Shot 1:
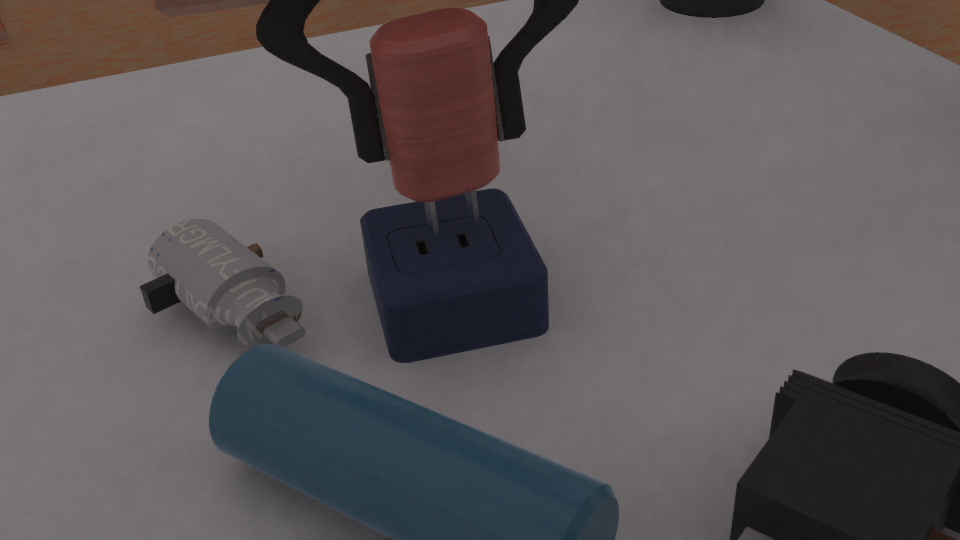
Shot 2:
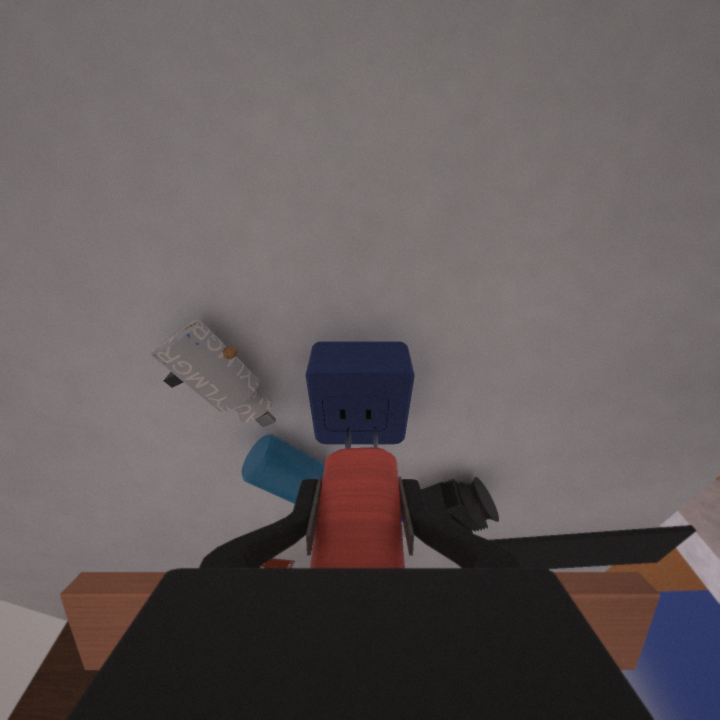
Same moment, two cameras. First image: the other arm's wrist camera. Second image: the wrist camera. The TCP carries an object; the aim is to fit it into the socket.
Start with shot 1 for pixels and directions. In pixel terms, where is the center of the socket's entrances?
(442, 243)
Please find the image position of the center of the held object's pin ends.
(453, 225)
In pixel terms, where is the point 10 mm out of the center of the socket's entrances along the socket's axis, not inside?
(440, 215)
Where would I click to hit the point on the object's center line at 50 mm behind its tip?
(433, 69)
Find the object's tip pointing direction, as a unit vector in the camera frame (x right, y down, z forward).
[0.09, 0.80, 0.59]
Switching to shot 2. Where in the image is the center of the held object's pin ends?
(362, 430)
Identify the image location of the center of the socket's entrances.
(355, 414)
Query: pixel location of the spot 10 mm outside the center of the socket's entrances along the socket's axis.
(355, 431)
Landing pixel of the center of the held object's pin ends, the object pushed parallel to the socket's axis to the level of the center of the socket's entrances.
(362, 418)
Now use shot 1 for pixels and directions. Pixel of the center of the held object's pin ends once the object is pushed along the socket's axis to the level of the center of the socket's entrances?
(455, 246)
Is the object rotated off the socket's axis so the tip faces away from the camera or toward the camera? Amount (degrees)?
away, 1.2 deg
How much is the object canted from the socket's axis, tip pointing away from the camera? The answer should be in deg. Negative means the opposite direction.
1.2
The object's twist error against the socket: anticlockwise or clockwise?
The twist error is anticlockwise.
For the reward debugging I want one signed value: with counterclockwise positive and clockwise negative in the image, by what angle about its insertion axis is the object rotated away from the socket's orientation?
7.6°
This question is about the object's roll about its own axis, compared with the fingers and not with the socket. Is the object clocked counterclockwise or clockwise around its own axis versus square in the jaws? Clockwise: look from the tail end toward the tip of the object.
counterclockwise
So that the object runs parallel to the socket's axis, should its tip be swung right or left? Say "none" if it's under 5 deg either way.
none
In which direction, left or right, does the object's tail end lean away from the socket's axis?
left
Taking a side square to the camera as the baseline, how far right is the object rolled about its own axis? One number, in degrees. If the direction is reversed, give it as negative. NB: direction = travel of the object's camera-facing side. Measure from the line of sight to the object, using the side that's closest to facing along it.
15.8
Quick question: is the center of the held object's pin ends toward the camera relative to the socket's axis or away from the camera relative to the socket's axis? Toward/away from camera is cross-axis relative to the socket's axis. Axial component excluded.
toward
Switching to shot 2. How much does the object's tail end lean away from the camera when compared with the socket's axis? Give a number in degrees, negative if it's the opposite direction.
0.8
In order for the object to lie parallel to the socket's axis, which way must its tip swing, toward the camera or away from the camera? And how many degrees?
away, 0.8 deg
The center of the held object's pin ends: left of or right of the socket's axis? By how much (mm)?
right, 3 mm
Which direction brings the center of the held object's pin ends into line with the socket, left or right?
left
